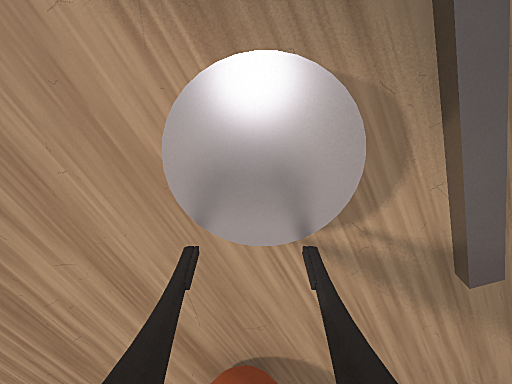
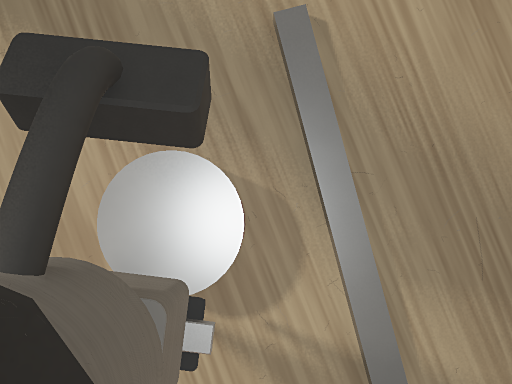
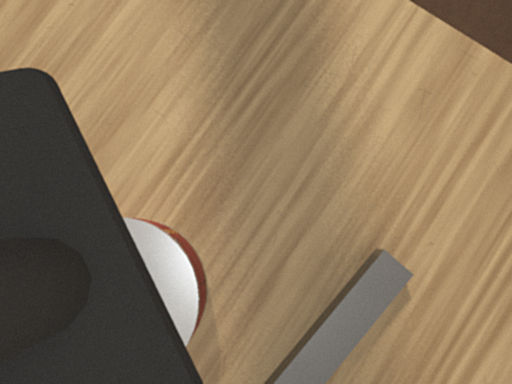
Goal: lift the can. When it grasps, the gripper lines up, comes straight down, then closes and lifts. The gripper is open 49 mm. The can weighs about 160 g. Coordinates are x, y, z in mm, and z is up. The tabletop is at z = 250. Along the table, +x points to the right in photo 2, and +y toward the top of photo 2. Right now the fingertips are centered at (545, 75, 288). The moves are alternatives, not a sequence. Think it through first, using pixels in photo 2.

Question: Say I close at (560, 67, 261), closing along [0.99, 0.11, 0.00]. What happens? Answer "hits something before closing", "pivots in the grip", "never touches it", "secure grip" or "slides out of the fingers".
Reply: Open fingertips: (144, 306) and (223, 297)
Their height above the table: 11 mm
Way in: clear.
Between the pads: nothing. They close 4 mm to the side of it.
Answer: never touches it

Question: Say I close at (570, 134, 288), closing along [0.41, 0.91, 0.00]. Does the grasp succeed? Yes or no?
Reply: Open fingertips: (177, 230) and (213, 152)
Their height above the table: 38 mm
Way in: clear.
Between the pads: nothing. They close 3 mm short of it.
Answer: No
